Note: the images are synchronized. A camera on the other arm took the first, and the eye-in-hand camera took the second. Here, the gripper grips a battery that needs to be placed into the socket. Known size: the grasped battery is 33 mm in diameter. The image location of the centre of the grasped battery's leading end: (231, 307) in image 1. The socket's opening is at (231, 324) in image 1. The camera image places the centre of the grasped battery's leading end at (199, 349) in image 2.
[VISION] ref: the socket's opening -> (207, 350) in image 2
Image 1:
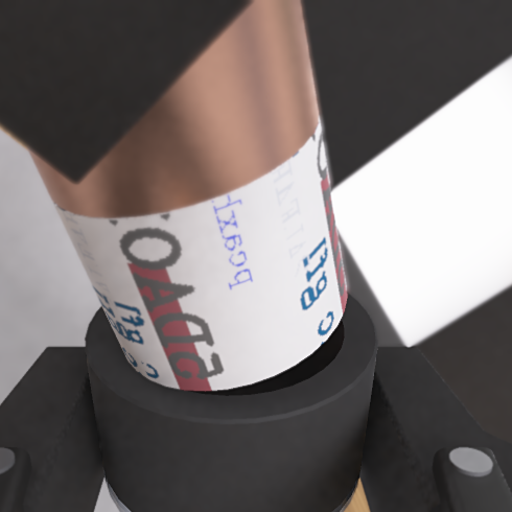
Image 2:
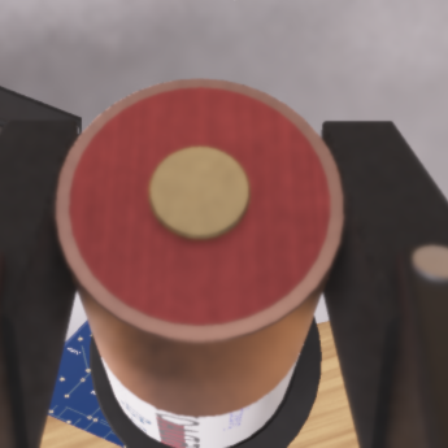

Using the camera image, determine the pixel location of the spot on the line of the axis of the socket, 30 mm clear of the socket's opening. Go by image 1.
(229, 122)
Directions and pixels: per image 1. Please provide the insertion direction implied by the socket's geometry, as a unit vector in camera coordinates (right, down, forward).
[0.01, 0.86, 0.51]
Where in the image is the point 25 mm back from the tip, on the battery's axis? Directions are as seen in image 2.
(199, 302)
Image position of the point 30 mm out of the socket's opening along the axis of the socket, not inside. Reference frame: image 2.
(235, 341)
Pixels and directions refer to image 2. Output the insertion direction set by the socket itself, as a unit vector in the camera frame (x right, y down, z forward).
[-0.11, 0.38, 0.92]
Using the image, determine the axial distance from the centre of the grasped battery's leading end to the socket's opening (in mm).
4
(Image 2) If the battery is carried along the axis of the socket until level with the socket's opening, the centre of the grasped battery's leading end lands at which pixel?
(196, 350)
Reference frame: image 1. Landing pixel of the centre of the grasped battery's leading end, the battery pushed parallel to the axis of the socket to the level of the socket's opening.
(231, 331)
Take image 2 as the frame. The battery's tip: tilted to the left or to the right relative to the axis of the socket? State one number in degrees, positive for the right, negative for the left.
7.0
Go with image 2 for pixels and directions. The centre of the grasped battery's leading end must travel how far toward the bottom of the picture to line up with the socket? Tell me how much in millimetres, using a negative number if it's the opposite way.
0
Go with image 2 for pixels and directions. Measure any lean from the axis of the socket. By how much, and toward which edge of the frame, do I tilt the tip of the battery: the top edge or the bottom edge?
13.4° toward the top edge
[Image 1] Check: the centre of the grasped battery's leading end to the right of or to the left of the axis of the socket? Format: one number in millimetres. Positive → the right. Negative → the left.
0
